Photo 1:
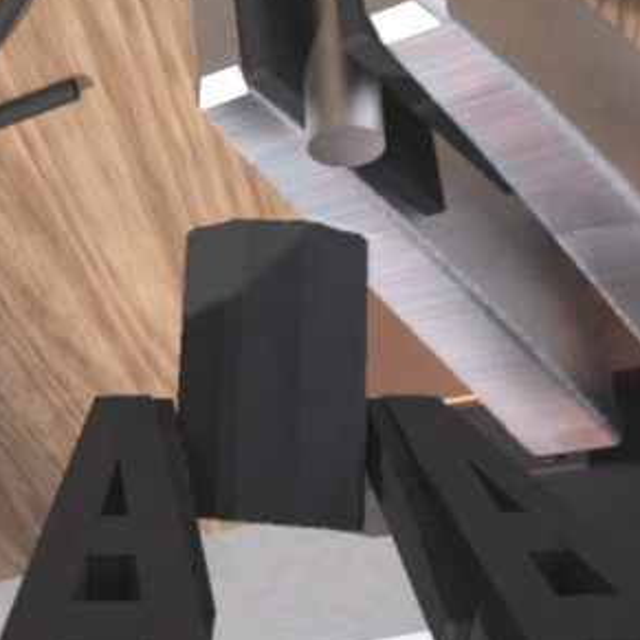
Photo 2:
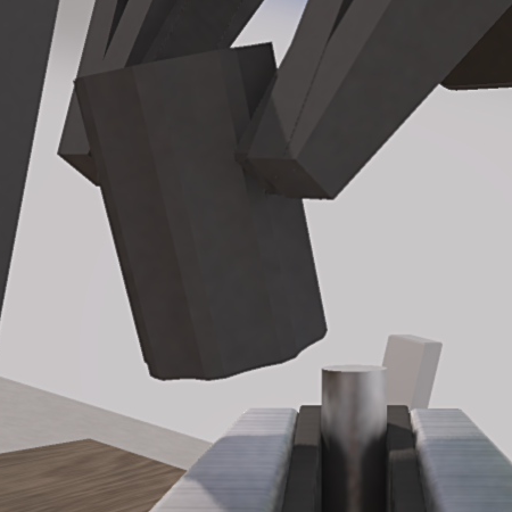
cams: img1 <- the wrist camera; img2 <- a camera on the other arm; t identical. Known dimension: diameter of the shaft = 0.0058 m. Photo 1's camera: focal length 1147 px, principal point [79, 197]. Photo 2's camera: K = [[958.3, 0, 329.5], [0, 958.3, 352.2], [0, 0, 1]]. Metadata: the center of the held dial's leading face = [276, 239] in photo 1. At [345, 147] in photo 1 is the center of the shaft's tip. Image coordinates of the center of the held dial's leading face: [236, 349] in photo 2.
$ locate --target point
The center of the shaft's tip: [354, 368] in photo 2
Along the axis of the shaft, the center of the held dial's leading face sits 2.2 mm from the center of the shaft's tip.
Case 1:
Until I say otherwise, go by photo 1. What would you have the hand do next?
Tilt the held dial's tail end 4 degrees to the right and 16 degrees toward the viewer, pivoting on its leading end. Move the held dial 6 mm to the right and 10 mm toward the viewer. Then push it straight on.
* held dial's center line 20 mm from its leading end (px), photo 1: [267, 487]
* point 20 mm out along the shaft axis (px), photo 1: [361, 396]
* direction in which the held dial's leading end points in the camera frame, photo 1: [0.08, -0.96, 0.26]
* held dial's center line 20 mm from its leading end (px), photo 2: [180, 99]
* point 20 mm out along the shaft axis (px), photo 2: [354, 137]
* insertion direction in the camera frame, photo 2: [0.00, 1.00, 0.09]
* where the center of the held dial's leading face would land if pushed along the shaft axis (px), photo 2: [236, 376]
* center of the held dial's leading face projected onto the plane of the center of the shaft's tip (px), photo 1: [275, 217]

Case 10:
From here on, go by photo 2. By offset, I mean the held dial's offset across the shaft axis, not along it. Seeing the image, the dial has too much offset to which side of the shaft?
The left

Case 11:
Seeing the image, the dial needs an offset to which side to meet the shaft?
The right
